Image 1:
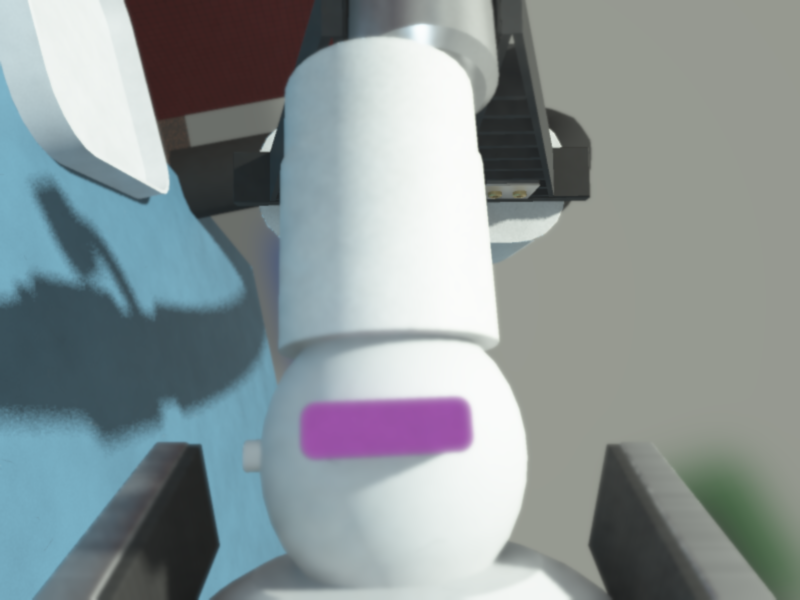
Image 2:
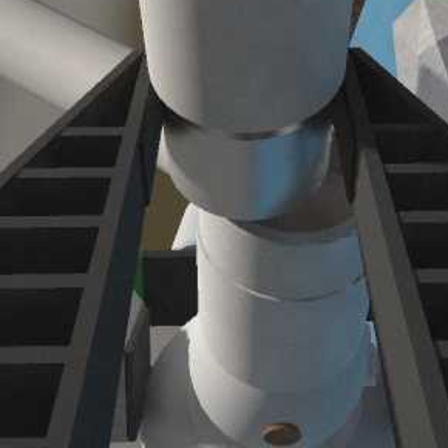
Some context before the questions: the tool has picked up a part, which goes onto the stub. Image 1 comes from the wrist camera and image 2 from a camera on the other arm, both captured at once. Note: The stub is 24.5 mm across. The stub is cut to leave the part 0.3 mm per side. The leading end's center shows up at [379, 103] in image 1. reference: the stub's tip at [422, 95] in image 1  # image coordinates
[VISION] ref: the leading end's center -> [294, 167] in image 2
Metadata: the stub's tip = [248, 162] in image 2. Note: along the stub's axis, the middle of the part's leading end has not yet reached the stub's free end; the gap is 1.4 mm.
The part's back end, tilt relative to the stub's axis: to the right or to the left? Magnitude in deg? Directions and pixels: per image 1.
Right, 2°

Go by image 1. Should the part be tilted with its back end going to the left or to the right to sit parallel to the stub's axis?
Left

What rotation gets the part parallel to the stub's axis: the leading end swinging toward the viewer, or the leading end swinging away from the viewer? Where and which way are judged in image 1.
Away

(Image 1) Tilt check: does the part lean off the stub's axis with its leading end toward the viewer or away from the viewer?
Toward
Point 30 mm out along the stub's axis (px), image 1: [428, 267]
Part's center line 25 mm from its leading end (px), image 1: [385, 249]
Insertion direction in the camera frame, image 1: [-0.02, -0.95, 0.30]
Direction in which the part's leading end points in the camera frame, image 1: [-0.05, -0.97, 0.24]
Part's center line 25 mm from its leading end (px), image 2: [285, 265]
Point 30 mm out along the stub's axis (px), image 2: [249, 269]
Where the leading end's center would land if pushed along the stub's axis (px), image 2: [294, 161]
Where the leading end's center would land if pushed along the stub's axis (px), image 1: [379, 96]

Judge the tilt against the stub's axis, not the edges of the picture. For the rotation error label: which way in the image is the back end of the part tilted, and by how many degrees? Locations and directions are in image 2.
Left, 2°

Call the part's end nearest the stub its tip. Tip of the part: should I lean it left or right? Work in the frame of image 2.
Left.
